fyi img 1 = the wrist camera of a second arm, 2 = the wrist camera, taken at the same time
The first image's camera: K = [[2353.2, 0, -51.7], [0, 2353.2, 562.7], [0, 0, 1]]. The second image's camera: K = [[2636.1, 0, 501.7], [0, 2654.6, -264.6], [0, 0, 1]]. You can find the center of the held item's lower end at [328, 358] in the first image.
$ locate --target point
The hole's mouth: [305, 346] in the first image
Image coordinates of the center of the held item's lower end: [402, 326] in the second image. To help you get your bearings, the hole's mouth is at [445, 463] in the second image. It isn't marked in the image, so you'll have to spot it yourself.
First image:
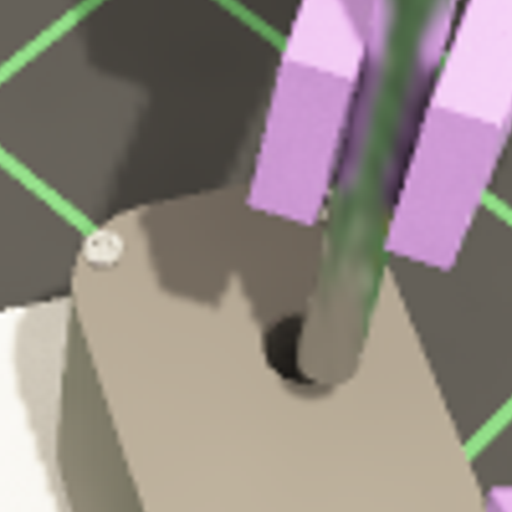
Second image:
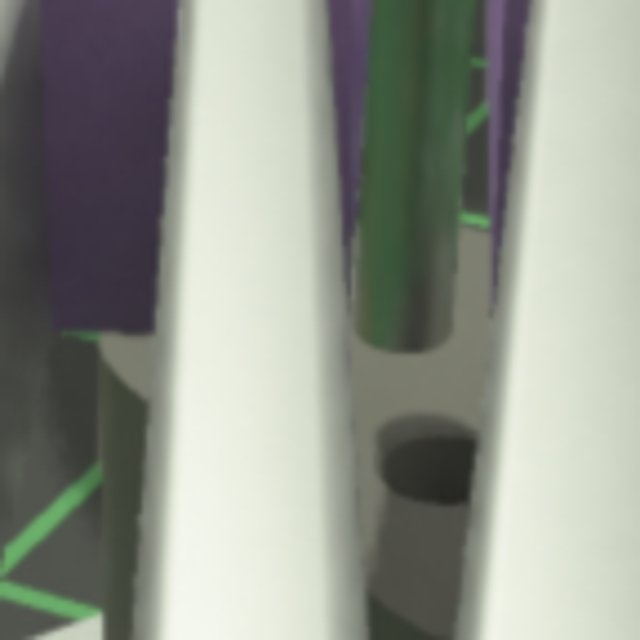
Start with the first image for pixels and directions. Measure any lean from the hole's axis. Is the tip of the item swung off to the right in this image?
Yes.

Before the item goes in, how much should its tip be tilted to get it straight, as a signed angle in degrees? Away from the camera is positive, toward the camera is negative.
+3°

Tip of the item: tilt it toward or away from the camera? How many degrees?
Away, 3°

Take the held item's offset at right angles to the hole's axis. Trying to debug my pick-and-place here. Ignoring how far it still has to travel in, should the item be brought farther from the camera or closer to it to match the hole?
Farther

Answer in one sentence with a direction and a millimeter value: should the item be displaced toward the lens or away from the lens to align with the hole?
It should be displaced 5.8 mm away from the lens.

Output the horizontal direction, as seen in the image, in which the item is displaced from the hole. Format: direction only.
right

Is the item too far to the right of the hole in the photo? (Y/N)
Y

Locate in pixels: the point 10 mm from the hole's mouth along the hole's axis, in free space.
[317, 301]

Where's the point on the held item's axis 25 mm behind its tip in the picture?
[361, 222]

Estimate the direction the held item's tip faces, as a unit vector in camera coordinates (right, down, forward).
[0.00, 0.50, 0.86]

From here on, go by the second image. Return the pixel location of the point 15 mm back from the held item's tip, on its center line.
[414, 143]

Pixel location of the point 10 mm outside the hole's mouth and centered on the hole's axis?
[449, 339]

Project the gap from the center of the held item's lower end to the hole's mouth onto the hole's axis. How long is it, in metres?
0.0079 m

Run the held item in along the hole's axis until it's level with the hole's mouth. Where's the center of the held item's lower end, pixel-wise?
[400, 422]

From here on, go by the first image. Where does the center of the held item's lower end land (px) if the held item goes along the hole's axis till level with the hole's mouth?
[318, 393]

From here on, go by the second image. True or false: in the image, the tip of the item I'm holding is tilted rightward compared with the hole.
False
